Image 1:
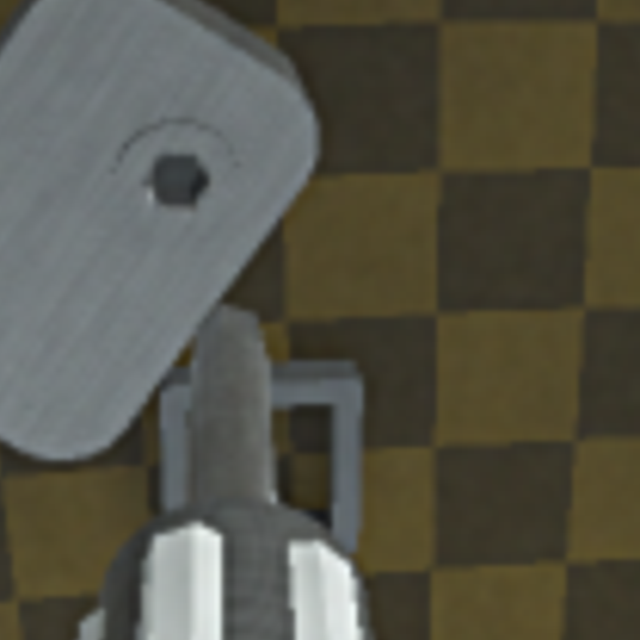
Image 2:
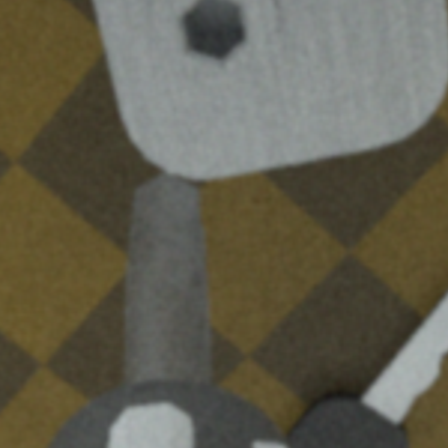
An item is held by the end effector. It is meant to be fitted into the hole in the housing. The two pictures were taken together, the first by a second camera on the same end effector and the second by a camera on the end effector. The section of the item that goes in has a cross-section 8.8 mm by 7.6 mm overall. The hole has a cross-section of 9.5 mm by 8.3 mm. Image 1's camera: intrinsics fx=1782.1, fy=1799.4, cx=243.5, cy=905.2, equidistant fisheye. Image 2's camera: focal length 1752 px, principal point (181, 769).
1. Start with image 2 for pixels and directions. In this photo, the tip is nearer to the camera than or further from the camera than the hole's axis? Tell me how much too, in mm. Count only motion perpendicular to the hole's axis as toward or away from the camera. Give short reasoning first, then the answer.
Image 2: tip at (166, 206), hole at (214, 29)
Image 1: tip at (229, 335), hole at (177, 183)
Let g be the gap along the axis, d the offset away from image 2's camera, and s the offset to the right in image 2
s ≈ -1.9 mm
In image 2 it looks 20.2 mm out along the axis: 0.29 g + 0.96 d + 0.01 s = 20.2
In image 1 it looks 19.2 mm out along the axis: 0.33 g - 0.42 d - 0.85 s = 19.2
Solving: g = 57.9 mm, d = 3.6 mm
So: 3.6 mm further
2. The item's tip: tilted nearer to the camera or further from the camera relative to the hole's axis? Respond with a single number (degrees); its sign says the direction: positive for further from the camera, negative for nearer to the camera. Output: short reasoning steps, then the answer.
Tip at (166, 206)
50 mm back along its center line: (168, 400)
If it were straight, that would be at (127, 404)
The difference has a component of 11.1 px nearer to the camera
At about 9.23 px/mm, that's 11.1 / 9.23 = 1.2 mm
Its rear end leans asin(1.2 / 50) = 1° that way, so its tip points further from the camera
So: 1
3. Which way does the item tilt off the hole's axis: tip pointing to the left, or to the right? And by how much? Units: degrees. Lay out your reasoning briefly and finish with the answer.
Tip at (166, 206)
50 mm back along its center line: (168, 400)
If it were straight, that would be at (127, 404)
The difference has a component of 39.4 px to the right
At about 10.28 px/mm, that's 39.4 / 10.28 = 3.8 mm
Its rear end leans asin(3.8 / 50) = 4° that way, so its tip points to the left
So: 4° left
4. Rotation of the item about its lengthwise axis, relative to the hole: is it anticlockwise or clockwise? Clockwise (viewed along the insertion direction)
clockwise
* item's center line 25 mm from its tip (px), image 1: (230, 417)
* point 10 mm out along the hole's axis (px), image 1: (180, 205)
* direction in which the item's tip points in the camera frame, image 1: [-0.01, -0.63, 0.78]
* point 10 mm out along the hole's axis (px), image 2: (210, 51)
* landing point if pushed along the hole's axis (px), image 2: (196, 50)
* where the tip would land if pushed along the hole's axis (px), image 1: (203, 181)
